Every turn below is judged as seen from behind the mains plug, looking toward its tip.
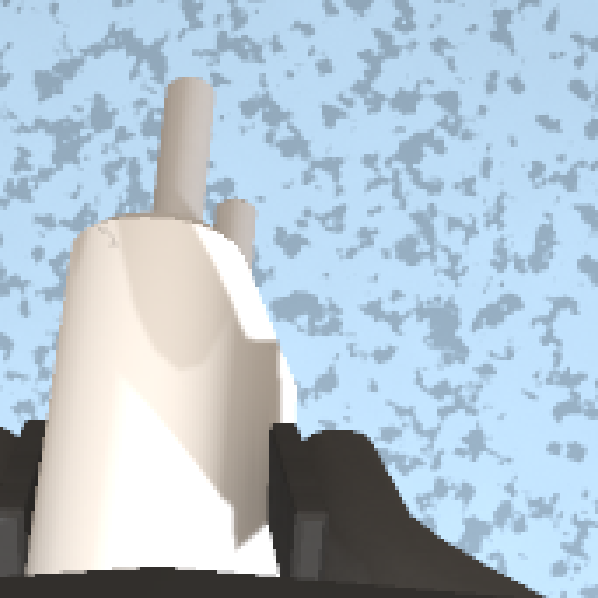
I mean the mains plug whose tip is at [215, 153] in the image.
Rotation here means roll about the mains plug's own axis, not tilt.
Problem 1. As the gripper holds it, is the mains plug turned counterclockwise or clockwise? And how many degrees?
counterclockwise, 17°
